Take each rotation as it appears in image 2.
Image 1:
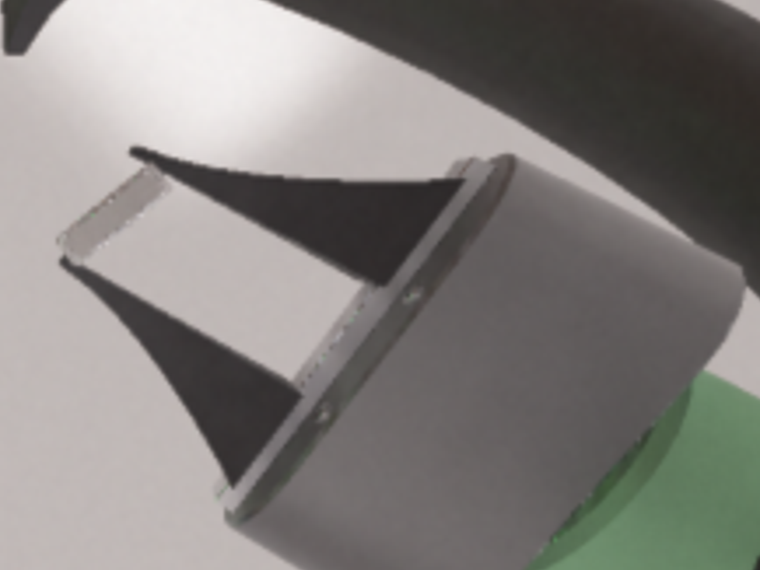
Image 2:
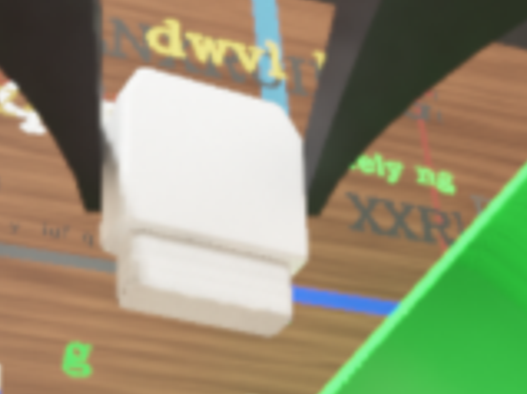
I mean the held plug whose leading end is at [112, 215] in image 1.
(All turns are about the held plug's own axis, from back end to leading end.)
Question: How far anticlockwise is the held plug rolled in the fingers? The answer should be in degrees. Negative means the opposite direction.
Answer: -19.4
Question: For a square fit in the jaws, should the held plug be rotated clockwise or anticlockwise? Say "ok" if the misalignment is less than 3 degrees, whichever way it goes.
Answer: Anticlockwise
